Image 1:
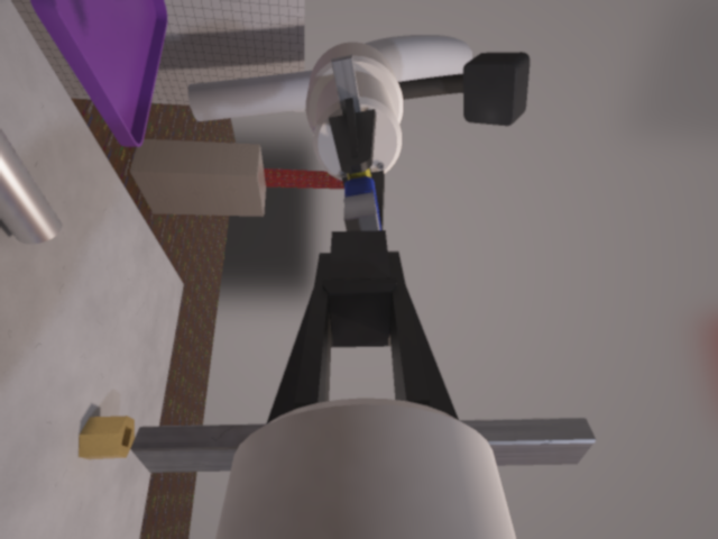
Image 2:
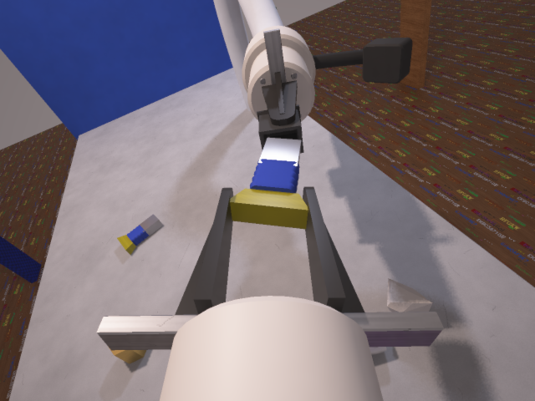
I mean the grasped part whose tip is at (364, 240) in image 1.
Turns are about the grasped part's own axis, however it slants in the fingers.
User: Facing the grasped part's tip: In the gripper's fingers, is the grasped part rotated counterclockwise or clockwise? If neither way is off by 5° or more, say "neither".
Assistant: neither
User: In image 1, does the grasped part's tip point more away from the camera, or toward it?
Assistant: toward
